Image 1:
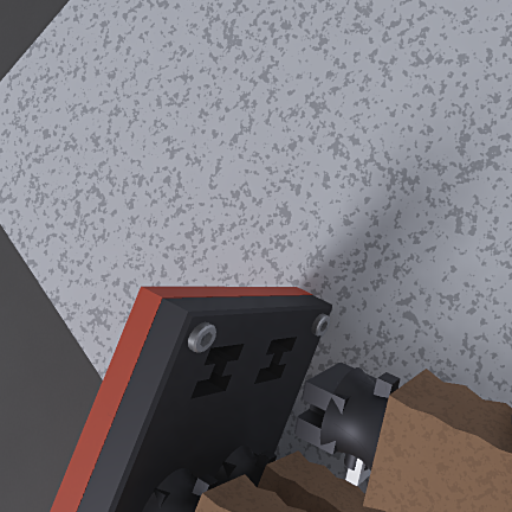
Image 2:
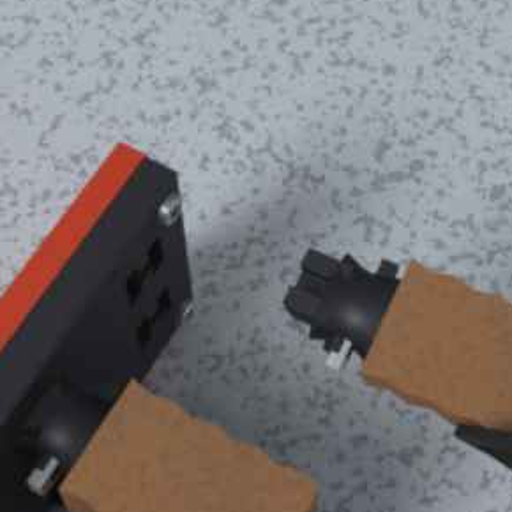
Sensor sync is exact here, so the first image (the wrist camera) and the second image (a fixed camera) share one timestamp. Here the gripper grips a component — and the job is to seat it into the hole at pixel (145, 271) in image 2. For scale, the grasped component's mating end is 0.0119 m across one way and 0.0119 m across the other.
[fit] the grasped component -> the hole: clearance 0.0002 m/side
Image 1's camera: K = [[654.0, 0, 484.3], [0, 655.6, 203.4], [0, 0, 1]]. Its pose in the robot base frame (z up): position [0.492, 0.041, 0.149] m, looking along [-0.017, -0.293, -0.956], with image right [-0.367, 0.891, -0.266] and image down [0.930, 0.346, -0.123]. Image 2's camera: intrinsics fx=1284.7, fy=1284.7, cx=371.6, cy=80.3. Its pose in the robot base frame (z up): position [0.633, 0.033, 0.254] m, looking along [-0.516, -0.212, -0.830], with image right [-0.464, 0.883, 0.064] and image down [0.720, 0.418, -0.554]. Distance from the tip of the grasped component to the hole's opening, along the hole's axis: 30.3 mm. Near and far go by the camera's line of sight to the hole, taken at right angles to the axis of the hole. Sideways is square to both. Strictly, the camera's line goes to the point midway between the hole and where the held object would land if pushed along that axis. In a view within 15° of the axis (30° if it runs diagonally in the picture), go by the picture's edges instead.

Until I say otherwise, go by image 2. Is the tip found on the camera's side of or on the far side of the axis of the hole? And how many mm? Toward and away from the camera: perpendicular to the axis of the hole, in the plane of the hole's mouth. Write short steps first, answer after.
Image 2: tip at [298, 282], hole at [145, 271]
Image 1: tip at [316, 396], hole at [218, 370]
Let g be the gap along the axis, d the offset away from image 2's camera, and s the offset downward in image 2
s ≈ -12.0 mm
In image 2 it looks 27.0 mm out along the axis: 0.95 g + 0.3 d + 0.01 s = 27.0
In image 1 it looks -4.6 mm across the axis (down is positive): -0.69 d + 0.72 s = -4.6
Solving: g = 30.4 mm, d = -5.9 mm
=> camera's side, 5.9 mm
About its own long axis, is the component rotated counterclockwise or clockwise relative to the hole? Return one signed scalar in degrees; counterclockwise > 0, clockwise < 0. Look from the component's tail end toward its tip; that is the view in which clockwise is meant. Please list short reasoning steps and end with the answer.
Across its tip, its midline runs from [286, 308] to [311, 256]
Matched to the hole, that would run from [285, 306] to [311, 258]
So it's rolled about 14° counterclockwise
=> +14
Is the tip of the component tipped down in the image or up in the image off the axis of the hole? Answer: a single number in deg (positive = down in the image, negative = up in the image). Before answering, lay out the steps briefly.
Tip at [298, 282]
30 mm back along its center line: [440, 345]
If it were straight, that would be at [437, 354]
The difference has a component of 9.3 px up in the image
At about 5.36 px/mm, that's 9.3 / 5.36 = 1.7 mm
Its tail end leans asin(1.7 / 30) = 3° that way, so its tip points down in the image
=> +3
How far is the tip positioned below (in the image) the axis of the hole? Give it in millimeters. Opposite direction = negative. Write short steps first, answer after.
Tip at [298, 282], hole at [145, 271]
Gap along the axis ≈ 30.3 mm
Pushed straight in, it lands at [166, 213]
Its miss has a component of 61.0 px up in the image
Scale that way ≈ 5.08 px/mm
Offset = 61.0 / 5.08 = 12.0 mm
=> -12.0
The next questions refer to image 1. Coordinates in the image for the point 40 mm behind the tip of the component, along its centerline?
[491, 481]
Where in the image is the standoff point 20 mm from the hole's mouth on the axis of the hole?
[287, 407]
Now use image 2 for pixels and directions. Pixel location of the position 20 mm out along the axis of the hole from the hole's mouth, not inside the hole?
[230, 316]
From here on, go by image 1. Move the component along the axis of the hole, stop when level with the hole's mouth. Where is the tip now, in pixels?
[204, 336]
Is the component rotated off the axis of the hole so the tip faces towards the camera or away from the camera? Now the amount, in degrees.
away, 3°
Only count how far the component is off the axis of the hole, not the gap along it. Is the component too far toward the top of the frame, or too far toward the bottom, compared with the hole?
Too far toward the top
